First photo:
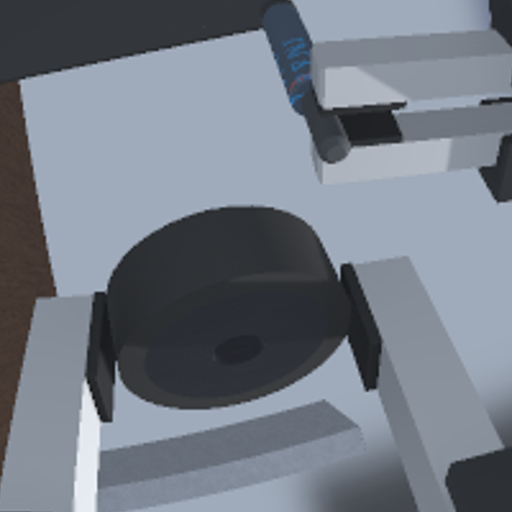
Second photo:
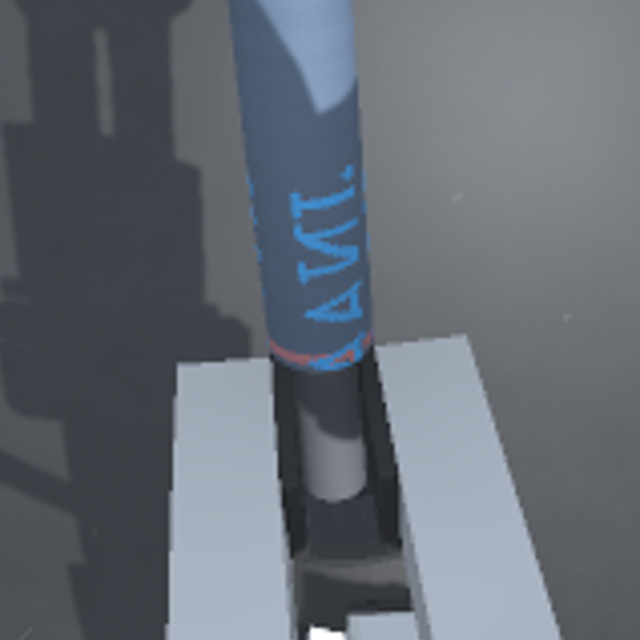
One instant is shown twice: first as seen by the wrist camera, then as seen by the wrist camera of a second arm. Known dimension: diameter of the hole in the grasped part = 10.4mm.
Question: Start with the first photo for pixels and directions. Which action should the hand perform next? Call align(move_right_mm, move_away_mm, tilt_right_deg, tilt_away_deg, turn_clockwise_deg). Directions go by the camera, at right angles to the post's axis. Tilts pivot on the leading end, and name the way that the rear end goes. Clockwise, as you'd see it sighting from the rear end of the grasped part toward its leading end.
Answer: align(33.4, 0.0, -7, -6, 0)
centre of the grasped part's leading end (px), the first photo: [216, 282]
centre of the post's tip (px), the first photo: [336, 154]
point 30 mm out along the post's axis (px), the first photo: [369, 237]
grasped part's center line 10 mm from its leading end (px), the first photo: [228, 320]
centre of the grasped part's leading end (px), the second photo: [362, 479]
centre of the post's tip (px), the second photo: [336, 488]
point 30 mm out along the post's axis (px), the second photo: [349, 614]
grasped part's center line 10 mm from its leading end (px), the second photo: [370, 520]
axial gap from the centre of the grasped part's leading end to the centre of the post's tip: 31.9 mm
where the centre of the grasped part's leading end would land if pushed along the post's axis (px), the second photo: [352, 346]
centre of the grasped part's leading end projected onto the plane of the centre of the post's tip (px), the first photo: [205, 187]
